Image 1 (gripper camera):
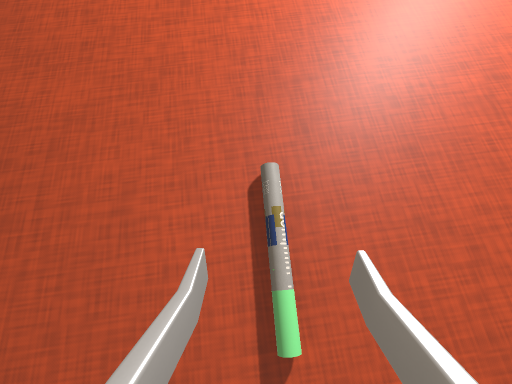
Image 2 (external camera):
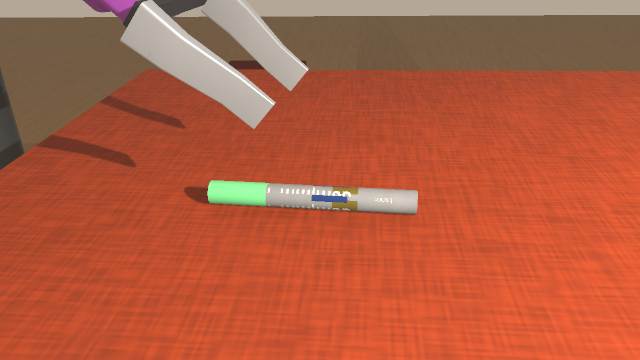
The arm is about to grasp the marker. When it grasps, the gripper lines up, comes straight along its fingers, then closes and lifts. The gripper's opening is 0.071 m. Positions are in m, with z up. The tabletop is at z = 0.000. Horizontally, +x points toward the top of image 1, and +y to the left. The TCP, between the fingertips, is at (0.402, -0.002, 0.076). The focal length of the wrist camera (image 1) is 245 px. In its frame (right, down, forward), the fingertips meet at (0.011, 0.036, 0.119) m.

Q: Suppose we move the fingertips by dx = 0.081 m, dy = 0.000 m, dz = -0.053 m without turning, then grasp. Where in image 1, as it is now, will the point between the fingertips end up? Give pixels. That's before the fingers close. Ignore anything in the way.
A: (271, 165)

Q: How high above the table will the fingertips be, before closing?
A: 0.023 m

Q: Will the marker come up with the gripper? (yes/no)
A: no
